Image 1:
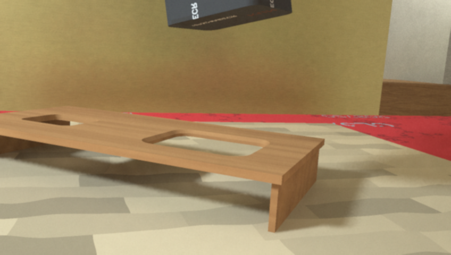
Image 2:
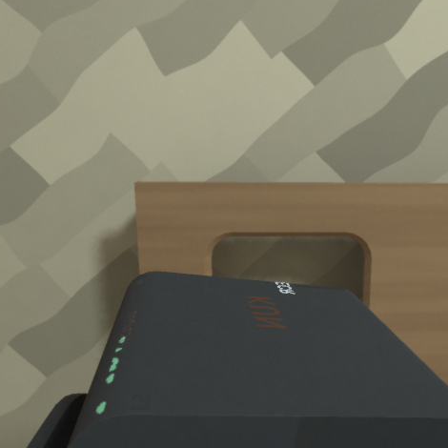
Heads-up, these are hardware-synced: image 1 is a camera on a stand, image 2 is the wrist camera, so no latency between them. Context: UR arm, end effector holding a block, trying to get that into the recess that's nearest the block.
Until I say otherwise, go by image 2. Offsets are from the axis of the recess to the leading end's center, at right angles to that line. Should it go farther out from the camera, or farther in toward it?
Farther out from the camera, 8.5 mm.
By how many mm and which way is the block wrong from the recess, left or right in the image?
12.9 mm left
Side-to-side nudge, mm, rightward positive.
12.9 mm
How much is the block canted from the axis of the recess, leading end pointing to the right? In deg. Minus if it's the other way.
-11
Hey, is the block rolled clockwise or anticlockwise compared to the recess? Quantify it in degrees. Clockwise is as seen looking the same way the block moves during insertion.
Clockwise, 10°
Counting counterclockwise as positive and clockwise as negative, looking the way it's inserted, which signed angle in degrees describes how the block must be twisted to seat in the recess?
10°
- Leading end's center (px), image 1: (230, 19)
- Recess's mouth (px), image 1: (207, 141)
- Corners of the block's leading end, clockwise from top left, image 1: (162, 26), (256, 3), (296, 12), (210, 31)
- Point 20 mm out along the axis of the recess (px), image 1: (209, 103)
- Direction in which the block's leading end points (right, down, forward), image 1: [0.11, 0.99, 0.09]
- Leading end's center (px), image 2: (240, 366)
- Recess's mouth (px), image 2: (288, 297)
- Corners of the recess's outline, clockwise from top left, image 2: (209, 237), (367, 237), (362, 353), (212, 355)
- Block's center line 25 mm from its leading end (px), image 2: (258, 444)
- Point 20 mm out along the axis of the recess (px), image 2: (290, 320)
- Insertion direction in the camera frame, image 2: [-0.05, -0.19, 0.98]
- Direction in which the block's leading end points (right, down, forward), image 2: [-0.23, -0.19, 0.95]
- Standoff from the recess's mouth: 62.6 mm
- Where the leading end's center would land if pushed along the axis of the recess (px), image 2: (253, 274)
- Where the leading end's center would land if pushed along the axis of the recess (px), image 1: (222, 147)
